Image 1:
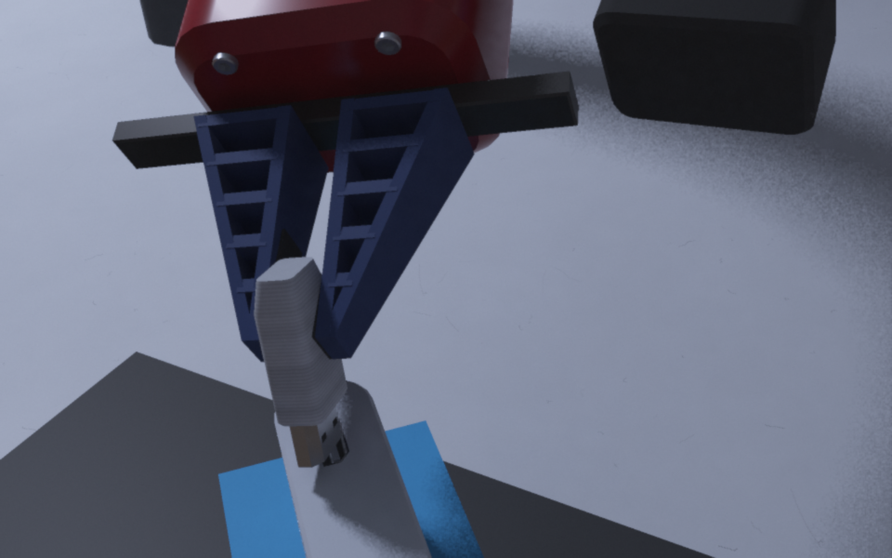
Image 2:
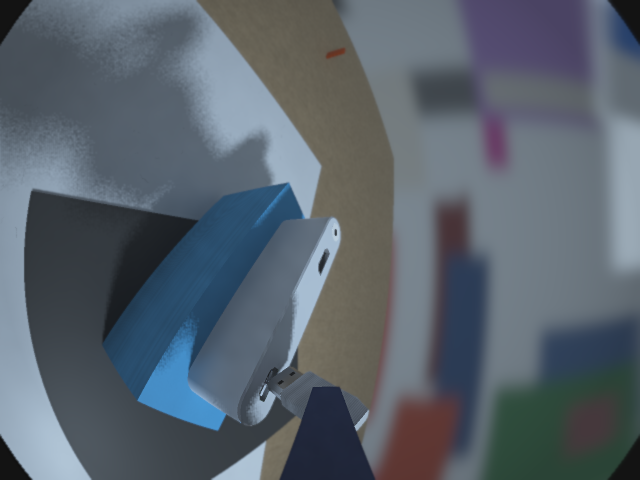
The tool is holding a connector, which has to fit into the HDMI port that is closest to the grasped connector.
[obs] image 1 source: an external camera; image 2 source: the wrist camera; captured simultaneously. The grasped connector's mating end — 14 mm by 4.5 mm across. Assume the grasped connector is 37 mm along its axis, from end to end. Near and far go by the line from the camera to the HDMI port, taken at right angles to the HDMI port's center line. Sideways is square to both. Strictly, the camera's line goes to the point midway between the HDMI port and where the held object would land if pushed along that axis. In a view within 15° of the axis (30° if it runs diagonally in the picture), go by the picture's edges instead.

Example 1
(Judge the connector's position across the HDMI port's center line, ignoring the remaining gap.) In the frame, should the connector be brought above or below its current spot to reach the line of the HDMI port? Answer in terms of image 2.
Below
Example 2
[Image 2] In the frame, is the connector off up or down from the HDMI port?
up
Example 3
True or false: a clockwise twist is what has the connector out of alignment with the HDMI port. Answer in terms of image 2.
True
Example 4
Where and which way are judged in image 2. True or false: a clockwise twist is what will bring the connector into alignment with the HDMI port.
False
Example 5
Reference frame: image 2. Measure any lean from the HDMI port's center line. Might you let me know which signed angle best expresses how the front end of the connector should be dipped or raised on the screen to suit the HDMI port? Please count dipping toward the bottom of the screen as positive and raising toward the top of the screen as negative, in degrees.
+16°
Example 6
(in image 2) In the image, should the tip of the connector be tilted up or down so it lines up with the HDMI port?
down
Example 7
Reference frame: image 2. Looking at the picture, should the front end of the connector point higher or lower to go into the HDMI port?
lower
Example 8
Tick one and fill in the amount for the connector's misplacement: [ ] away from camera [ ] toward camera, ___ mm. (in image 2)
Away from camera, 2.8 mm
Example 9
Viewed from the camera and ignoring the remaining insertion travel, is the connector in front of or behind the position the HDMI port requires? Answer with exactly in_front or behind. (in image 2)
behind
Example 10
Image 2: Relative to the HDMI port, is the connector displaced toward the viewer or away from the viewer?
Away from the viewer
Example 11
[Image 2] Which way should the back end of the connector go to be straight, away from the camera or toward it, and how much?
Away from the camera, 2 degrees.
